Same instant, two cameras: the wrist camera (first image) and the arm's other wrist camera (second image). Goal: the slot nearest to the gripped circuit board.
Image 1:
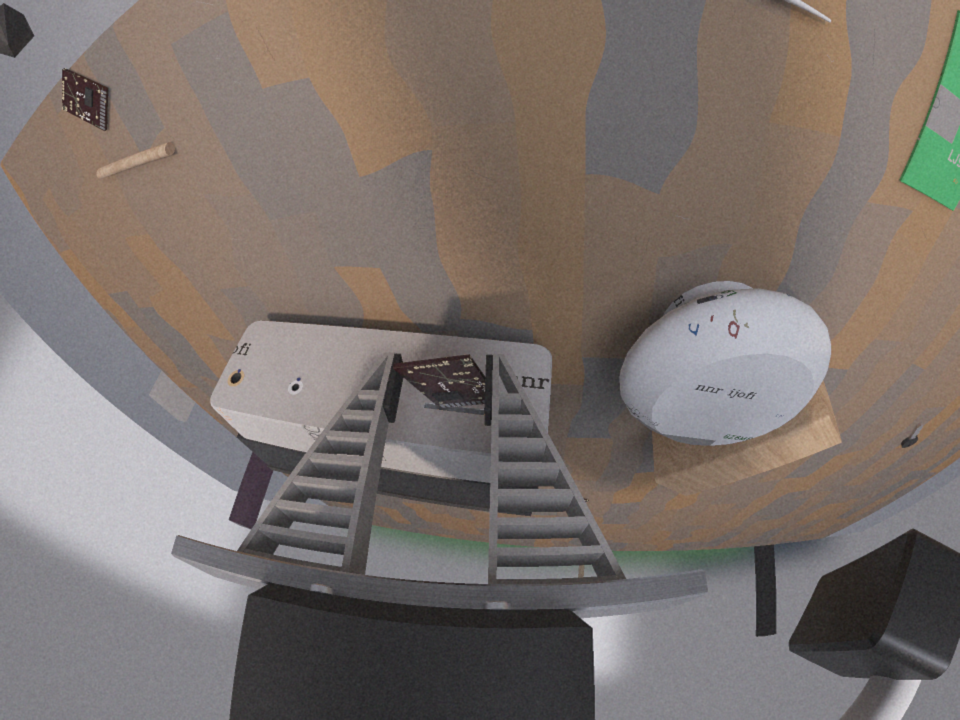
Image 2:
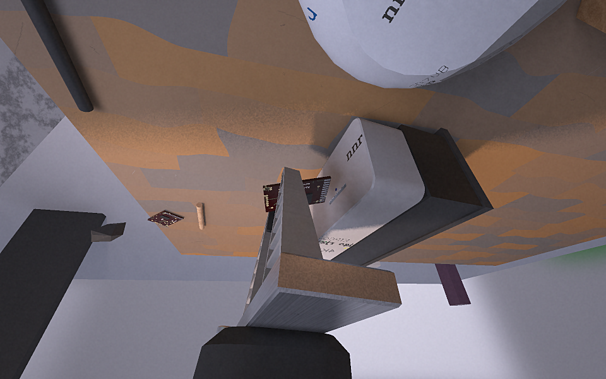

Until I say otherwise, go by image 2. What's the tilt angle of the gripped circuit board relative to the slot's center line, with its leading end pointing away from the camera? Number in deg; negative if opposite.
-3

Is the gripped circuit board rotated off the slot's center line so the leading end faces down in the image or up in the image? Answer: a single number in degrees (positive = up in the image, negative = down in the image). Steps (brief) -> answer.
Leading end at [327, 189]
30 mm back along its center line: [278, 197]
If it were straight, that would be at [278, 181]
The difference has a component of 16.2 px down in the image
At about 1.76 px/mm, that's 16.2 / 1.76 = 9.2 mm
Its tail end leans asin(9.2 / 30) = 18° that way, so its leading end points up in the image
Final answer: +18

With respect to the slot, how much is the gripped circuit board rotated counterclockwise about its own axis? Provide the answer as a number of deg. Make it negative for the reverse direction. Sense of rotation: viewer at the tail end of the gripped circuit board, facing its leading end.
+6

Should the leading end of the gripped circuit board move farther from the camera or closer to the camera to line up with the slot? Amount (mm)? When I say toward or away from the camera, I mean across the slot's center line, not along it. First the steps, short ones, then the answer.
Image 2: leading end at [327, 189], slot at [337, 194]
Image 1: leading end at [469, 403], slot at [454, 408]
Let g be the gap along the axis, d the offset away from image 2's camera, and s the offset downward in image 2
s ≈ -2.0 mm
In image 2 it looks 6.1 mm out along the axis: 0.9 g + 0.43 d = 6.1
In image 1 it looks 5.9 mm across the axis (right is positive): -0.58 d - 0.82 s = 5.9
Solving: g = 10.3 mm, d = -7.3 mm
Final answer: farther, 7.3 mm

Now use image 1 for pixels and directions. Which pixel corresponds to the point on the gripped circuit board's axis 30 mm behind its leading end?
[439, 372]

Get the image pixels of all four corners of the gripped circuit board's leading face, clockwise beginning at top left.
[439, 404], [500, 398], [501, 402], [439, 408]

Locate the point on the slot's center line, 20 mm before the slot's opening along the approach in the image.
[449, 380]

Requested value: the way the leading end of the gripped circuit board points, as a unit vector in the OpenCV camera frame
[0.27, 0.39, 0.88]

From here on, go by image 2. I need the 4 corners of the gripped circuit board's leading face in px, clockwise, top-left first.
[330, 175], [331, 177], [324, 202], [324, 200]

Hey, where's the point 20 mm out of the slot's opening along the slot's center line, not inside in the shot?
[308, 190]

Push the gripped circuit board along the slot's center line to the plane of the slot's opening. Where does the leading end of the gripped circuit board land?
[342, 192]

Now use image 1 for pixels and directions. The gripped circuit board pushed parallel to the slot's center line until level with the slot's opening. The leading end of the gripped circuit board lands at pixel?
[471, 416]
